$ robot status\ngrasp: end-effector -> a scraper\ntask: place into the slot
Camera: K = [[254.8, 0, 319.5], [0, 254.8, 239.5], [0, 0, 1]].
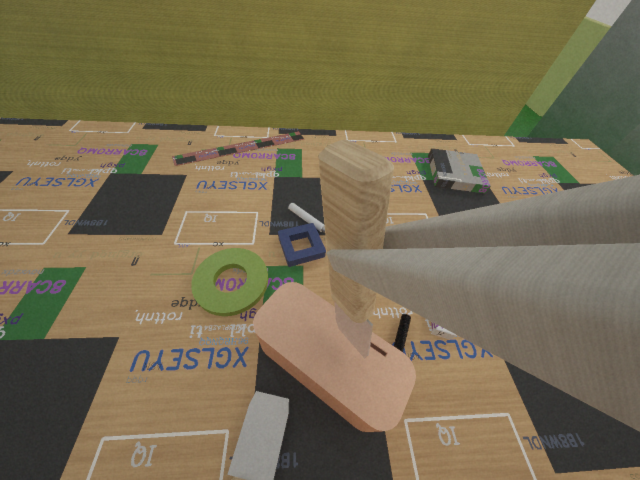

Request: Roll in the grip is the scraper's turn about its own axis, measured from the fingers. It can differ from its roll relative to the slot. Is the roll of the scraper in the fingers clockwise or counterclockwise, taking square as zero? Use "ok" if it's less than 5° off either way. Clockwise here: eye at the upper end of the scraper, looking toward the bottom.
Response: ok

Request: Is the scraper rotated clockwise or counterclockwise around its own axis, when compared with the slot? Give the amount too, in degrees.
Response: clockwise, 19°

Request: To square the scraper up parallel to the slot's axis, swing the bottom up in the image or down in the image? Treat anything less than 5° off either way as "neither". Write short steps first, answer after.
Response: Bottom at (351, 342)
50 mm back along its center line: (352, 295)
If it were straight, that would be at (370, 308)
The difference has a component of 13.7 px up in the image
At about 2.2 px/mm, that's 13.7 / 2.2 = 6.2 mm
Its upper end leans asin(6.2 / 50) = 7° that way, so its bottom points down in the image
So: up

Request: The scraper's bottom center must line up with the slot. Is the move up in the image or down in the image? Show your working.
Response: Bottom at (351, 342), slot at (366, 341)
Gap along the axis ≈ 12.6 mm
Pushed straight in, it lands at (348, 348)
Its miss has a component of 8.0 px down in the image
Scale that way ≈ 1.68 px/mm
Offset = 8.0 / 1.68 = 4.8 mm
So: up

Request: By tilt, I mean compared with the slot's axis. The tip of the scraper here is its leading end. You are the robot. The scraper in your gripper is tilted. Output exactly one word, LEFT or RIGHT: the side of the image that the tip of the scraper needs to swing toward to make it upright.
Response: LEFT

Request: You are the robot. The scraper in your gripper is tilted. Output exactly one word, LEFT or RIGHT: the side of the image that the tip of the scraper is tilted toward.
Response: RIGHT
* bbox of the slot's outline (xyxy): [346, 326, 387, 356]
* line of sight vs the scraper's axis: 23°
